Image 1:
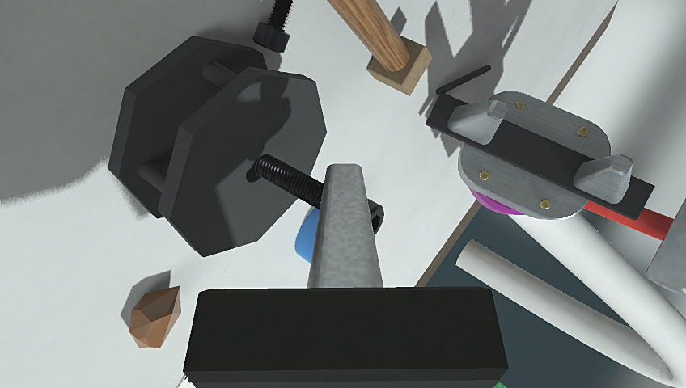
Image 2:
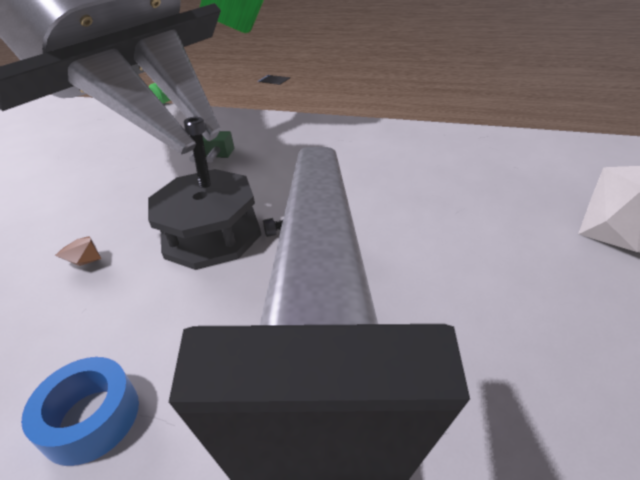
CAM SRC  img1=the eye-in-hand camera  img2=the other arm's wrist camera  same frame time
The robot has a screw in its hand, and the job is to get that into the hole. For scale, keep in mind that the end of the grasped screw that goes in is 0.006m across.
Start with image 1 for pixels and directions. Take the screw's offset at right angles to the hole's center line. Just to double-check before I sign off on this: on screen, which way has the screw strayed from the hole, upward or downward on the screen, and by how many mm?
Upward, 2.1 mm

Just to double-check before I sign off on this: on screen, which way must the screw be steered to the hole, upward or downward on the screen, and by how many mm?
Downward, 2.1 mm

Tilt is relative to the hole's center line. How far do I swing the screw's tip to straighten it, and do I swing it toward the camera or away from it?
3.5°, toward the camera

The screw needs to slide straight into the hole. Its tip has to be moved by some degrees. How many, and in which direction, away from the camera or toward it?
3.5 degrees, toward the camera.

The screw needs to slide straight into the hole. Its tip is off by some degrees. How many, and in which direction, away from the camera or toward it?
3.5 degrees, away from the camera.

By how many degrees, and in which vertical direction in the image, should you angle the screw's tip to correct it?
3.8° up

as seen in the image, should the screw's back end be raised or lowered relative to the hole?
it should be lowered.

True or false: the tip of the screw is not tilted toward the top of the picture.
True

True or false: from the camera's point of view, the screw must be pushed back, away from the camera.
True

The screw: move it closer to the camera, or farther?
Farther
